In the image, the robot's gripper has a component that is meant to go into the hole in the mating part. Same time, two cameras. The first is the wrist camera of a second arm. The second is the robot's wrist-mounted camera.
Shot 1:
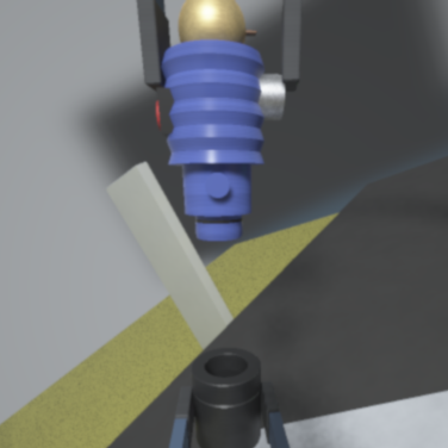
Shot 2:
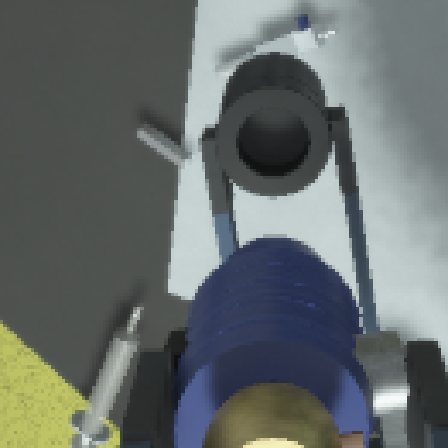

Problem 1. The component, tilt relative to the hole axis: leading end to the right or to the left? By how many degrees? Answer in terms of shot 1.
0 degrees
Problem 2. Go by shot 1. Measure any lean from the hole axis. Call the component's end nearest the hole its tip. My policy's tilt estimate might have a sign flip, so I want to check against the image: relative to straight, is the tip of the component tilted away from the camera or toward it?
The tip is tilted toward the camera.
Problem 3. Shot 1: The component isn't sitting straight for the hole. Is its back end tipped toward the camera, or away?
Away
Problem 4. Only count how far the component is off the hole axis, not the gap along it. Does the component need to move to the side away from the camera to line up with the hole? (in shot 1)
Yes
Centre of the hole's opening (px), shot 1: (226, 364)
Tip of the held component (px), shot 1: (219, 236)
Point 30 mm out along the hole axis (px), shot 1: (223, 301)
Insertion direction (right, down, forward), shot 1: [0.01, 0.94, 0.33]
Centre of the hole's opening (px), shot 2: (273, 142)
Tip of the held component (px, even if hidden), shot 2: (274, 272)
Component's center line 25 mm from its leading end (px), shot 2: (273, 329)
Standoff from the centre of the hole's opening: 58.8 mm
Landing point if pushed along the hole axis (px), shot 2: (276, 172)
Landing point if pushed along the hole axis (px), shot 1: (225, 375)
